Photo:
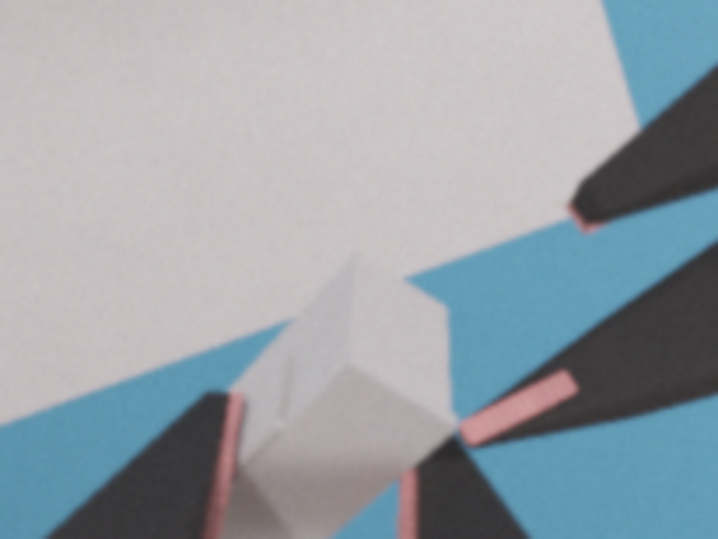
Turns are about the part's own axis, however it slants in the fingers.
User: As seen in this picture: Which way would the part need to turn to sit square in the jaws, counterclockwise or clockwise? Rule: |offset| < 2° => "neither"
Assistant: Counterclockwise
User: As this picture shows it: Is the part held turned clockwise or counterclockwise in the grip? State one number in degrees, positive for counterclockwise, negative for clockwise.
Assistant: -31
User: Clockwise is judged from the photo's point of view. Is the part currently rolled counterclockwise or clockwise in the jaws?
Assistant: Clockwise
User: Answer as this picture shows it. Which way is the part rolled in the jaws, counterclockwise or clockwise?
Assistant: Clockwise
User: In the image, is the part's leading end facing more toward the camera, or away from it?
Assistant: Away
